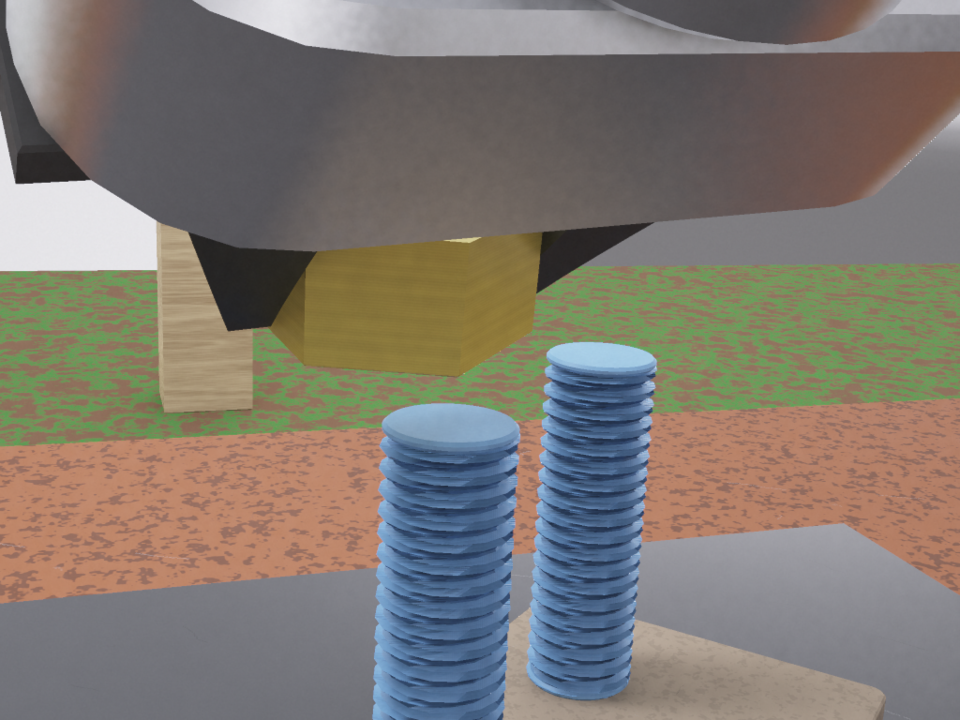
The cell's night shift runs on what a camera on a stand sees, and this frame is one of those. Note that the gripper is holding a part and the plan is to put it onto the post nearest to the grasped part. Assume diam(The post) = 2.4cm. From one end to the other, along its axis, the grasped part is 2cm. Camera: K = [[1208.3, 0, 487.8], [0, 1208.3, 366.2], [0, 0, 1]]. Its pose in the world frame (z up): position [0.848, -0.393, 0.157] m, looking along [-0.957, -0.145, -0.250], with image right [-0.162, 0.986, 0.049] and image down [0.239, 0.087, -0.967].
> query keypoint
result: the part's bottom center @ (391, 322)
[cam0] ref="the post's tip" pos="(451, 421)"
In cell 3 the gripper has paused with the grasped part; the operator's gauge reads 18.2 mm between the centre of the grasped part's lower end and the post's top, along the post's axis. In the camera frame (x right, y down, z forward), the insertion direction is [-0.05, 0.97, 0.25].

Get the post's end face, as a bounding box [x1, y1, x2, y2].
[386, 403, 515, 442]

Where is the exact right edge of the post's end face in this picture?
(516, 424)

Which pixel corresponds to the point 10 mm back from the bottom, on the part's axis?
(394, 262)

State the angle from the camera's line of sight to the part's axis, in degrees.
68°

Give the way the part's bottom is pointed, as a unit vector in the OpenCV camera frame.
[-0.08, 0.91, 0.41]

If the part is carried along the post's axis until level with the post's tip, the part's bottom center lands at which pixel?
(388, 432)

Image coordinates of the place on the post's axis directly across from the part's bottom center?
(455, 315)

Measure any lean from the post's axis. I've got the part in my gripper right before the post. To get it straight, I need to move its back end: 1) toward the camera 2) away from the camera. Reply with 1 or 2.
2

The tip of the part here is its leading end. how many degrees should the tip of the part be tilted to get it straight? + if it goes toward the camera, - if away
+10°

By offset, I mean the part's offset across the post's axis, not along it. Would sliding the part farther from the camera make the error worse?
No

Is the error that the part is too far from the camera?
No

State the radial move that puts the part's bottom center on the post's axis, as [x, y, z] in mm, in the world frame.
[-8.6, 8.6, 0.0]

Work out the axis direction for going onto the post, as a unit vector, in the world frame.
[0.00, 0.00, -1.00]

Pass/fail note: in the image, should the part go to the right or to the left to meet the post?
To the right

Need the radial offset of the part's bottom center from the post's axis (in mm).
12 mm
